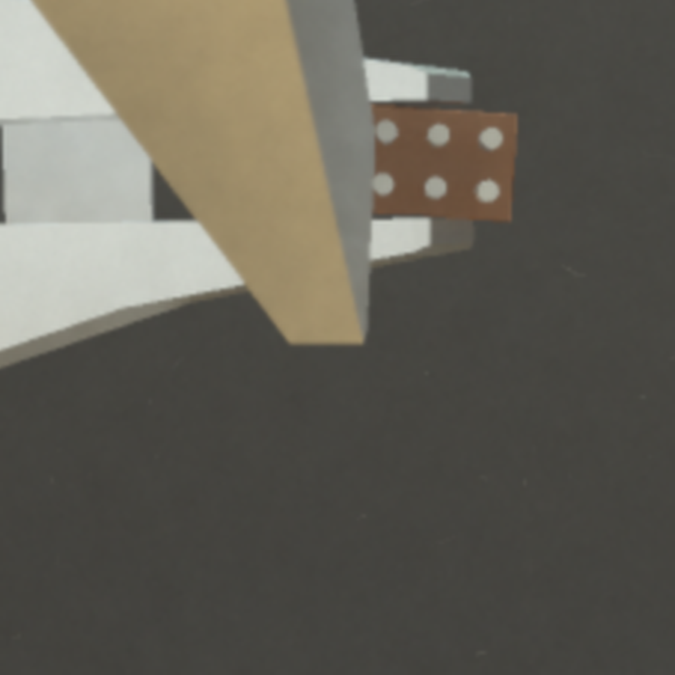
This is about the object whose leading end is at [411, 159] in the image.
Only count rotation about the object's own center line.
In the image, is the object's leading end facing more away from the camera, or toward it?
toward
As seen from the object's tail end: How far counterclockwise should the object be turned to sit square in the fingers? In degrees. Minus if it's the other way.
-5
